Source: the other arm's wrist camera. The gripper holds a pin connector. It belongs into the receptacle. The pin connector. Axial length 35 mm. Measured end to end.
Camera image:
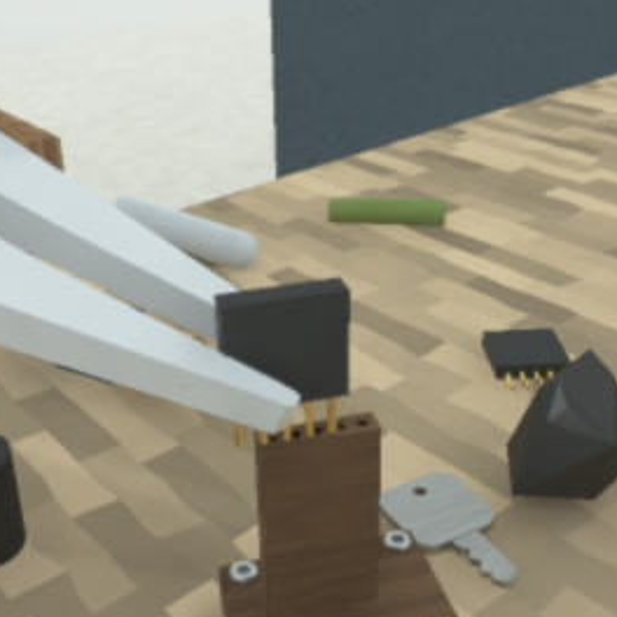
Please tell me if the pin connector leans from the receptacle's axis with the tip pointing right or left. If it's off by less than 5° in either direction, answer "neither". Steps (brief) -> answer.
Tip at [286, 437]
30 mm back along its center line: [282, 313]
If it were straight, that would be at [282, 313]
The difference has a component of 0.0 px left
At about 4.97 px/mm, that's 0.0 / 4.97 = 0.0 mm
Its top leans asin(0.0 / 30) = 0° that way
Answer: neither

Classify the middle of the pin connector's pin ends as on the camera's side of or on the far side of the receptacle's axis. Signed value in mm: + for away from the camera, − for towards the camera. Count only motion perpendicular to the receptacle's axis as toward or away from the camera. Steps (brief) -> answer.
Tip at [286, 437], receptacle at [317, 430]
Gap along the axis ≈ 1.0 mm
Pushed straight in, it lands at [286, 441]
Its miss has a component of 10.5 px towards the camera
Scale that way ≈ 2.72 px/mm
Offset = 10.5 / 2.72 = 3.9 mm
Answer: -3.9

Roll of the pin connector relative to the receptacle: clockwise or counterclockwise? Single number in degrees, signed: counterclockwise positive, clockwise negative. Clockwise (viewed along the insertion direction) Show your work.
Across its tip, its midline runs from [235, 446] to [336, 428]
Matched to the receptacle, that would run from [235, 446] to [336, 428]
So it's rolled about 0°
Answer: 0

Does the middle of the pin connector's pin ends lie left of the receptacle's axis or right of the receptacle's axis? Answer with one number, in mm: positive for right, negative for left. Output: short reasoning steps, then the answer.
Tip at [286, 437], receptacle at [317, 430]
Gap along the axis ≈ 1.0 mm
Pushed straight in, it lands at [286, 441]
Its miss has a component of 31.2 px left
Scale that way ≈ 4.62 px/mm
Offset = 31.2 / 4.62 = 6.8 mm
Answer: -6.8

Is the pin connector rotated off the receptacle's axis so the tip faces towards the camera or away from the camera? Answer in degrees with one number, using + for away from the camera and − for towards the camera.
0

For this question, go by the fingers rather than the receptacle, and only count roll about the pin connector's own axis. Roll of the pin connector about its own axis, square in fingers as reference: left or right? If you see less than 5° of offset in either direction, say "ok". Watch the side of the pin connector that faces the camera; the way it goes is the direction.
Right
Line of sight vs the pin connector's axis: 55°
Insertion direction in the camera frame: [0.03, 0.91, 0.42]
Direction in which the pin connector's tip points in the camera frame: [0.03, 0.91, 0.42]
